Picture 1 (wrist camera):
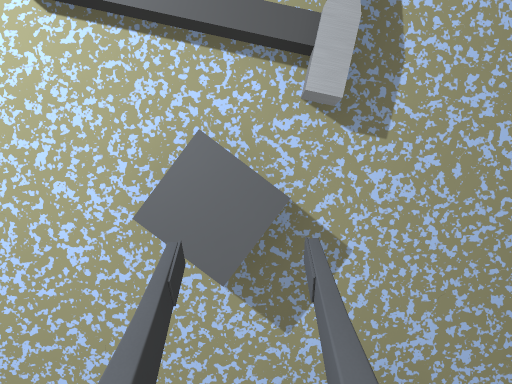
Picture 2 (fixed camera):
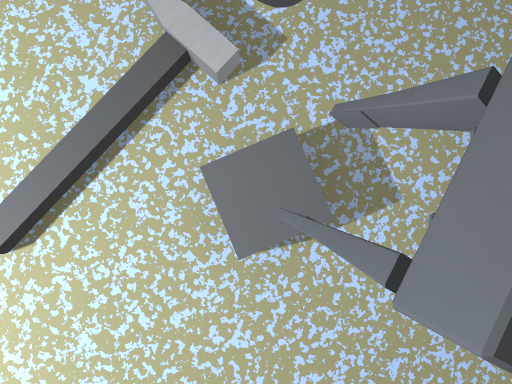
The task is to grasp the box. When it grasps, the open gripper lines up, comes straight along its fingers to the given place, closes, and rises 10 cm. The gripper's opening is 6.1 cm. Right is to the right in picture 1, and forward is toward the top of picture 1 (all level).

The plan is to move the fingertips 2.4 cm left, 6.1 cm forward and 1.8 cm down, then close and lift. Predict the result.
The fingers miss it, and close on air.

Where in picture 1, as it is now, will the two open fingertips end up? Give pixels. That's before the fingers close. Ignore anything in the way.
(147, 136) and (257, 132)
